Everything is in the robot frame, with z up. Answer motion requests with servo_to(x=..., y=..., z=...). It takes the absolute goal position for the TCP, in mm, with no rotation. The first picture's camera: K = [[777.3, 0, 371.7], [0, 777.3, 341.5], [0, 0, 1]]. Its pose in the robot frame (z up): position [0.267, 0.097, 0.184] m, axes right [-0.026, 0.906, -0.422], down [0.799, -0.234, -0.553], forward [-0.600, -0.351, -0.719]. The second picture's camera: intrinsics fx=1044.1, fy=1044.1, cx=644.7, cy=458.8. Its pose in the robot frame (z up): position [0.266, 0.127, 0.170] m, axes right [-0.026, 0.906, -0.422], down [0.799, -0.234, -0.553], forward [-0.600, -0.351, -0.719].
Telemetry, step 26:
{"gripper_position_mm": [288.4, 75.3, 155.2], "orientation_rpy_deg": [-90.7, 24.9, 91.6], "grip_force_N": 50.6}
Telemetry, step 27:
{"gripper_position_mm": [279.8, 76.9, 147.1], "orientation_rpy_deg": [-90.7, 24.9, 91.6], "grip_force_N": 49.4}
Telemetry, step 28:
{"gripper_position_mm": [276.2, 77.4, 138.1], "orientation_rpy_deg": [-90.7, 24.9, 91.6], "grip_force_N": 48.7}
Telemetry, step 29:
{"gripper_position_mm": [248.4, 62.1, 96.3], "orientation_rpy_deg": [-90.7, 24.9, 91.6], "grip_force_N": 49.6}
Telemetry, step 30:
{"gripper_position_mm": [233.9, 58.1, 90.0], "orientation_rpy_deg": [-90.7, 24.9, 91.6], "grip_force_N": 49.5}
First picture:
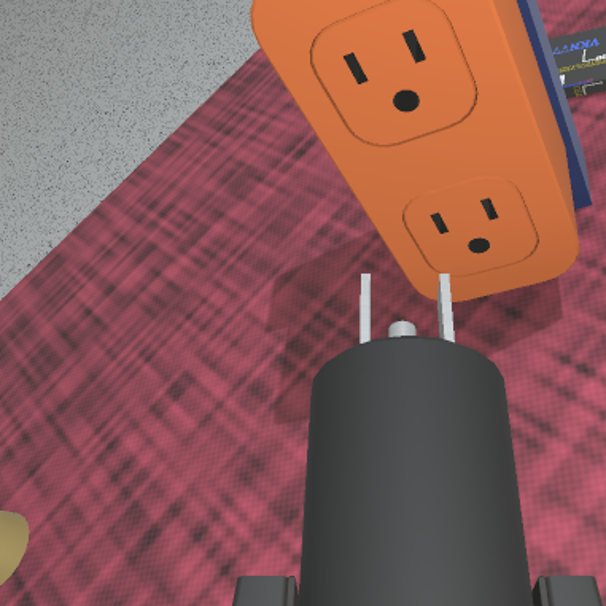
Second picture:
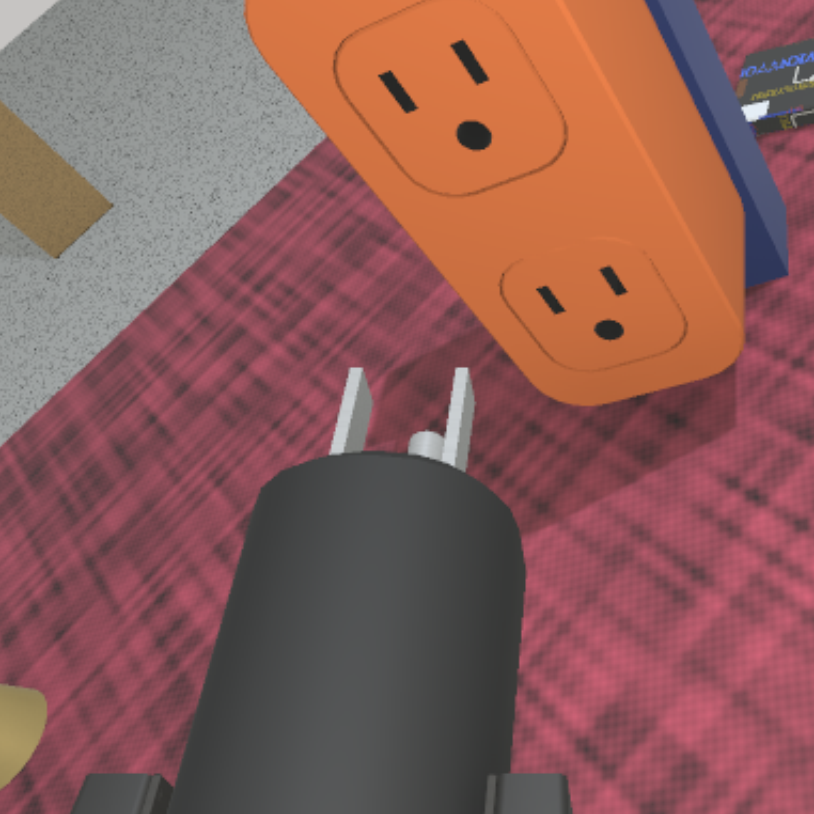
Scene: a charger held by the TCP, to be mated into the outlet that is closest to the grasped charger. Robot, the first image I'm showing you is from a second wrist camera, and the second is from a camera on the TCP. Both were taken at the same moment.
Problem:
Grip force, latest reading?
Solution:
49.5 N
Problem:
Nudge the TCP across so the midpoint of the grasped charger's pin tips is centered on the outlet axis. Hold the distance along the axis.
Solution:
servo_to(x=233.9, y=58.2, z=98.1)
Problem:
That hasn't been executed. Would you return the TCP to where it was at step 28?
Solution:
servo_to(x=276.2, y=77.4, z=138.1)
